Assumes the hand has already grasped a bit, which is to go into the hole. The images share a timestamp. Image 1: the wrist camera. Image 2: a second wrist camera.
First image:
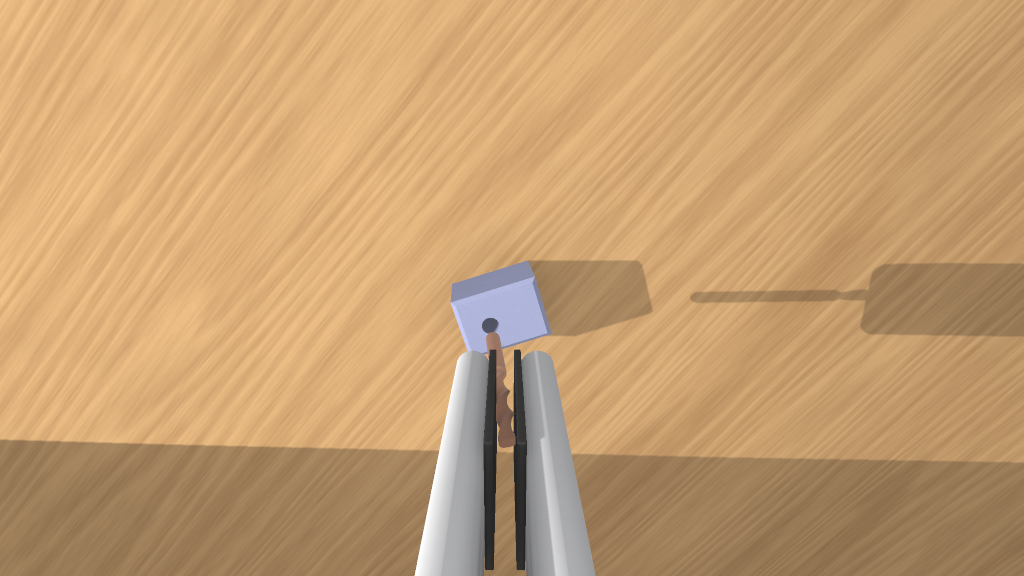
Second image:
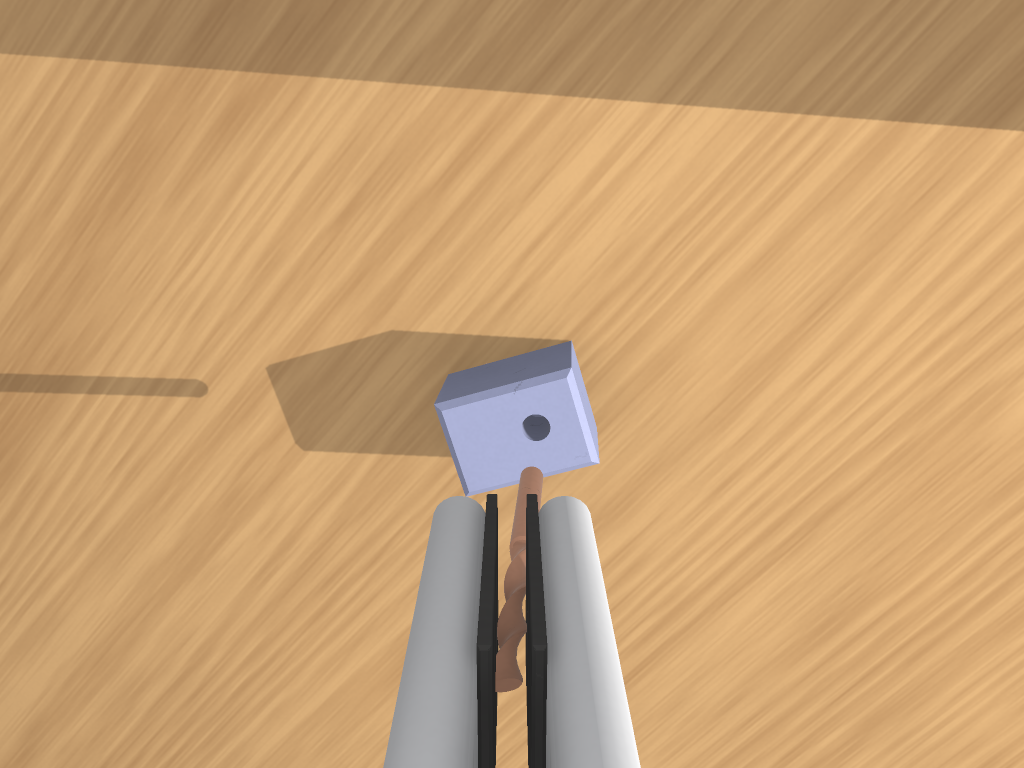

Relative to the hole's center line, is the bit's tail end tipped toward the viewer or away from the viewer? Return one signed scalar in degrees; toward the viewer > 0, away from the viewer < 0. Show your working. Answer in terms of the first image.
Leading end at (492, 338)
50 mm back along its center line: (507, 434)
If it were straight, that would be at (505, 444)
The difference has a component of 9.7 px toward the viewer
At about 4.73 px/mm, that's 9.7 / 4.73 = 2.1 mm
Its tail end leans asin(2.1 / 50) = 2° that way, so its leading end points away from the viewer
Answer: 2
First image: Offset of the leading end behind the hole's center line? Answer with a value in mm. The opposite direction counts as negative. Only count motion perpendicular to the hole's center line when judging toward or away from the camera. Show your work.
The first image: leading end at (492, 338), hole at (490, 325)
The second image: leading end at (532, 475), hole at (536, 427)
Let g be the gap along the axis, d the offset away from the first image's camera, and s the offset to the right in the first image
s ≈ 0.3 mm
In the first image it looks 3.4 mm out along the axis: 0.37 g + 0.93 d = 3.4
In the second image it looks 8.1 mm out along the axis: 0.35 g - 0.92 d + 0.18 s = 8.1
Solving: g = 15.9 mm, d = -2.7 mm
Answer: -2.7
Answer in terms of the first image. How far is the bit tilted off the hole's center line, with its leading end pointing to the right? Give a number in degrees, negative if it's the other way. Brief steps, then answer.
Leading end at (492, 338)
50 mm back along its center line: (507, 434)
If it were straight, that would be at (505, 444)
The difference has a component of 3.9 px to the right
At about 5.46 px/mm, that's 3.9 / 5.46 = 0.7 mm
Its tail end leans asin(0.7 / 50) = 1° that way, so its leading end points to the left
Answer: -1
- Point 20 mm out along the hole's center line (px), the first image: (493, 353)
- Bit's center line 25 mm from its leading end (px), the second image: (522, 553)
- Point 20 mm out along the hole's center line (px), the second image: (531, 470)
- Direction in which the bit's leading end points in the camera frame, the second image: [0.08, -0.34, 0.94]
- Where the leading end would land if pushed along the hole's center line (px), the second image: (535, 441)
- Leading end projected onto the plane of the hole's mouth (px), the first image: (490, 317)
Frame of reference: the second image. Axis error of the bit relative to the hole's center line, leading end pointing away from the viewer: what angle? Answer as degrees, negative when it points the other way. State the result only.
-2
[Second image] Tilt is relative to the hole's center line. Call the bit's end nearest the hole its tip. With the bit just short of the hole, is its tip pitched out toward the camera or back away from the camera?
Out toward the camera
